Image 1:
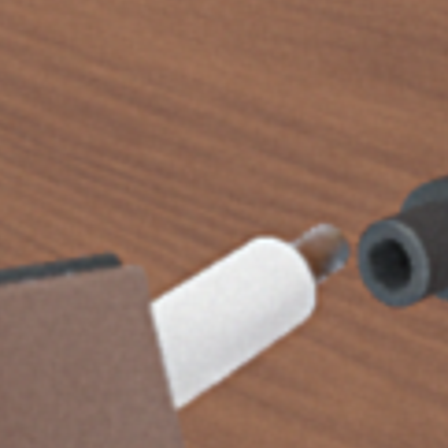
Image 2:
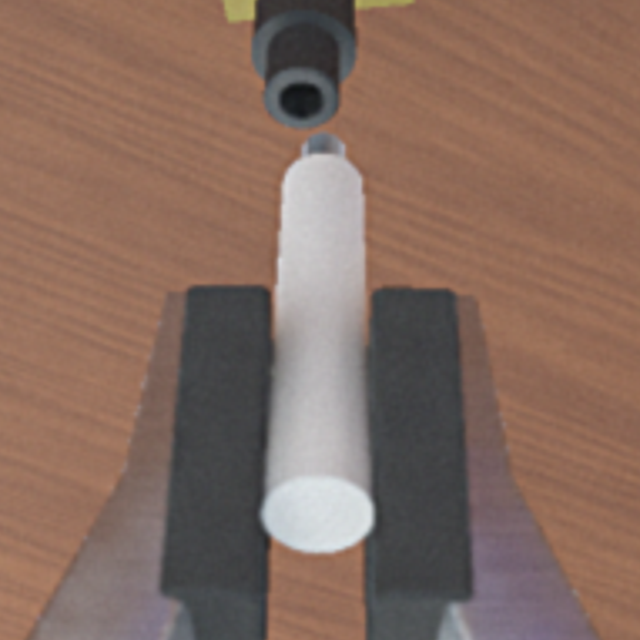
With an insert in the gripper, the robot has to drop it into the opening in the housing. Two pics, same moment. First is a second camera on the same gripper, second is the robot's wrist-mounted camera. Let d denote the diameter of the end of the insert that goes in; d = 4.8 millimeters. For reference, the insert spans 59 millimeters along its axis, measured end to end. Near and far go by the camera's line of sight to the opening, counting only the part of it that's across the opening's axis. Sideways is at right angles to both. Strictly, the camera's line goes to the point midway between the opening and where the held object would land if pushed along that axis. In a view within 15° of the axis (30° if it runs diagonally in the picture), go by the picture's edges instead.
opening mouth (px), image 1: (389, 265)
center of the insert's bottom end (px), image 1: (331, 245)
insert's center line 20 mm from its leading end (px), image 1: (200, 332)
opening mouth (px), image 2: (301, 101)
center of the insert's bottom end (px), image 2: (323, 149)
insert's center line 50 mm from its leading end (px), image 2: (319, 437)
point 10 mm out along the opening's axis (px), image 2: (299, 154)
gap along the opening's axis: 0.44 cm
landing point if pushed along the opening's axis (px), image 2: (323, 126)
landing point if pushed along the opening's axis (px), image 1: (359, 235)
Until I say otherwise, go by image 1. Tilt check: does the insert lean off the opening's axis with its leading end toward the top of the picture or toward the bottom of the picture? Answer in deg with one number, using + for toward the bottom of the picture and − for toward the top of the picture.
-10
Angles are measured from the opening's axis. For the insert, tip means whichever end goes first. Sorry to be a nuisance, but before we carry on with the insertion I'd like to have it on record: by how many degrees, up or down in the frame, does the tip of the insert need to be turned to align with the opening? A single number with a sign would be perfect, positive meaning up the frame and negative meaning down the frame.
-10°
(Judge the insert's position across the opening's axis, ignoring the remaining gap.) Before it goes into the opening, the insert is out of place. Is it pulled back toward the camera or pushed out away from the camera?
Pushed out
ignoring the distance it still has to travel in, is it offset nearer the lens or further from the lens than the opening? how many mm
further from the lens, 2.4 mm
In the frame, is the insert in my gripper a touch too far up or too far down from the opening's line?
up
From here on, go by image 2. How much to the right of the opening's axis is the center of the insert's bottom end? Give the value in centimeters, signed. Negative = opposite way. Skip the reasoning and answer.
0.27
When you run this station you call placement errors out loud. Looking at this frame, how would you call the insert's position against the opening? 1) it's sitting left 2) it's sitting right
2
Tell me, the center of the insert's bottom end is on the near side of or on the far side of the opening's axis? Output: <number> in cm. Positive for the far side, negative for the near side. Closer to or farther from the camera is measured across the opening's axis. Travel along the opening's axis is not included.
0.37
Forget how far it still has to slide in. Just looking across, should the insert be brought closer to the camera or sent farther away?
closer
